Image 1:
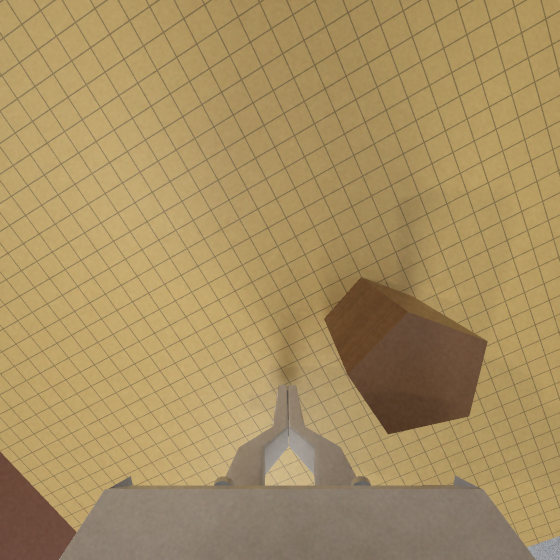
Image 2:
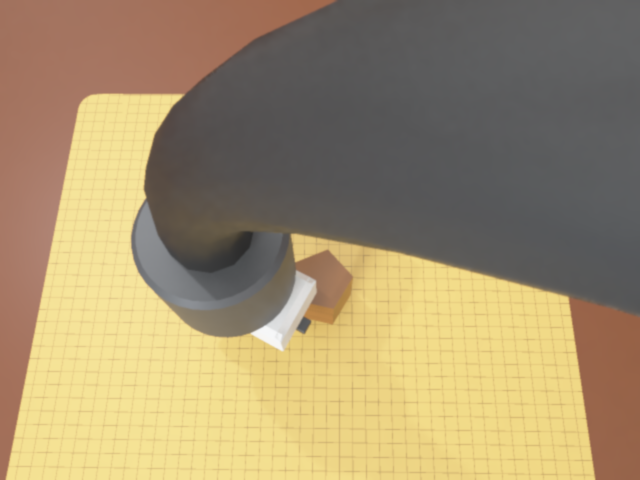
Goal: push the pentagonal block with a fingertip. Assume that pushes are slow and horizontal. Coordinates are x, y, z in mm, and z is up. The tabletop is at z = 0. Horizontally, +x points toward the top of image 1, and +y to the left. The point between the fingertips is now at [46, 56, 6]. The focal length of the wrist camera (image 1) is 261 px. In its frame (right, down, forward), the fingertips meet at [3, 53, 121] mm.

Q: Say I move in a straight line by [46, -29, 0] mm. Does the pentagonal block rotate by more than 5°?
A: Yes.
